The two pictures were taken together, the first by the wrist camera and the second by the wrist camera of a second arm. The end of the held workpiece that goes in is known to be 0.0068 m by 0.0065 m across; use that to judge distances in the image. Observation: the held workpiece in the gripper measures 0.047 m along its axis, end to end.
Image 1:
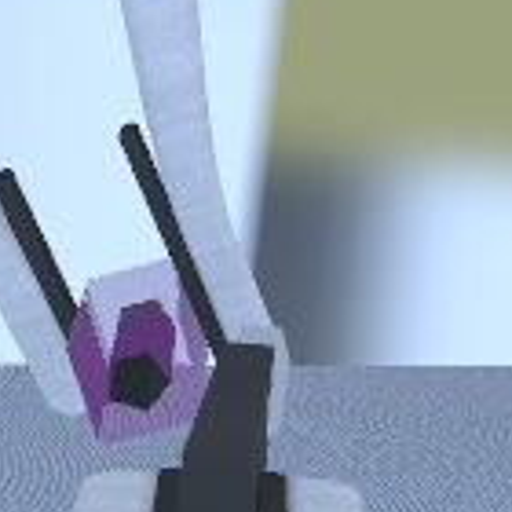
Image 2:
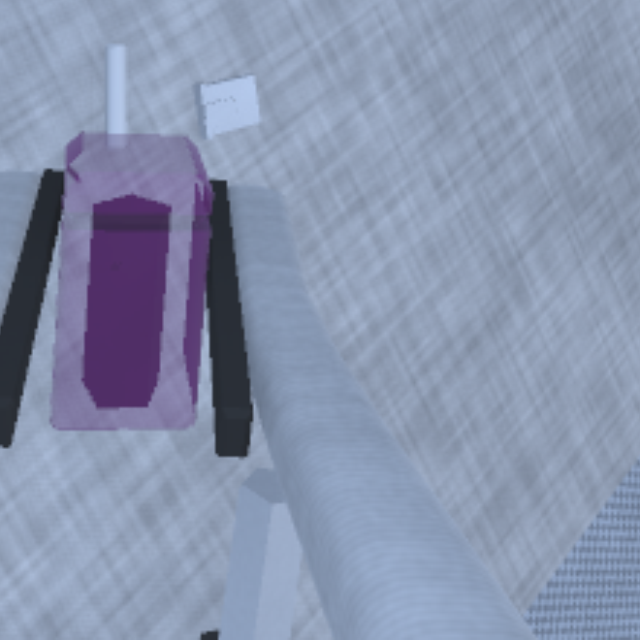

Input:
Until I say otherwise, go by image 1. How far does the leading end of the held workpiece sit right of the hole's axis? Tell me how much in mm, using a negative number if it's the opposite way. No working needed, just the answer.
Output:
13.8
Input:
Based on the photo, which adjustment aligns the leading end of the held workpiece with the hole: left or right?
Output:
Left
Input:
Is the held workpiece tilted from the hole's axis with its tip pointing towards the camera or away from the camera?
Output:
Away
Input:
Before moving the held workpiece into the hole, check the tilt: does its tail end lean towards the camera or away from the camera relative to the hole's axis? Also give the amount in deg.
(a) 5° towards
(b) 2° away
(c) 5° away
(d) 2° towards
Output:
a
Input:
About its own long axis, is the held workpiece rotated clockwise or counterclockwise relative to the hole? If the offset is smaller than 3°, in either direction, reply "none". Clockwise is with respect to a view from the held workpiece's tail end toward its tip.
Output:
Clockwise
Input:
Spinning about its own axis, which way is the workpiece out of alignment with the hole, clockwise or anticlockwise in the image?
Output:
It's out clockwise.
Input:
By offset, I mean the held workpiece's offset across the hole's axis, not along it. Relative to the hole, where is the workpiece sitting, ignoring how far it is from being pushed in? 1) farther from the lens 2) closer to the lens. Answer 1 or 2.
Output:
2
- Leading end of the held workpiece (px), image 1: (260, 350)
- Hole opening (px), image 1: (136, 381)
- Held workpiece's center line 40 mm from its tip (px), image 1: (219, 500)
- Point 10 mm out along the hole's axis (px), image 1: (130, 419)
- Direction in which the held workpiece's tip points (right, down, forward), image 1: [0.04, -0.15, 0.99]
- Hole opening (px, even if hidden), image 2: (120, 387)
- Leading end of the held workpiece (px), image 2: (275, 485)
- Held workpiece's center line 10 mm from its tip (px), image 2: (261, 587)
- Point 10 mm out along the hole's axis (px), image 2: (114, 481)
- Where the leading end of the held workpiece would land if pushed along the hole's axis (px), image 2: (282, 405)
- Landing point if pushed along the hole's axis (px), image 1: (258, 322)
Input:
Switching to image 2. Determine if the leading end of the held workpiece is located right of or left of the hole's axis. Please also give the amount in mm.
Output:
Right, 15.9 mm
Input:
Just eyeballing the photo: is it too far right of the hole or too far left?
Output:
It's too far right.
